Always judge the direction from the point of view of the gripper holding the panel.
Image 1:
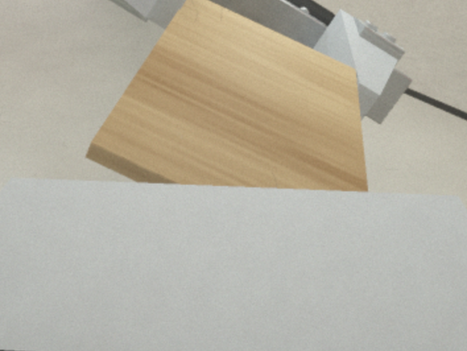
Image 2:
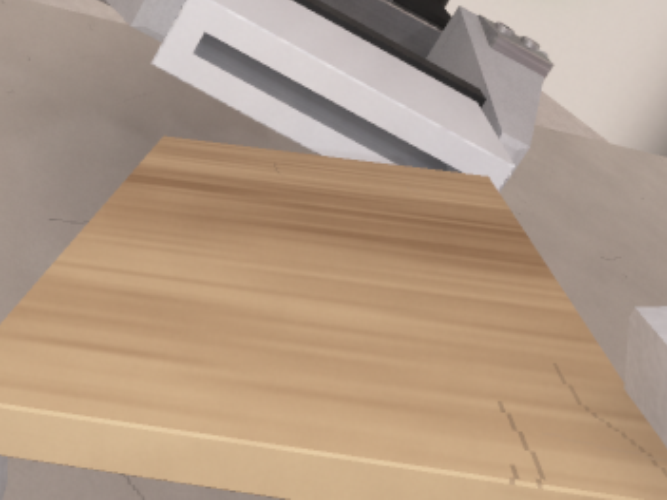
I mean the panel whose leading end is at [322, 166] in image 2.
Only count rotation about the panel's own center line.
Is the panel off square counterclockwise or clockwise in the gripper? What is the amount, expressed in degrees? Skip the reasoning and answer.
8 degrees clockwise
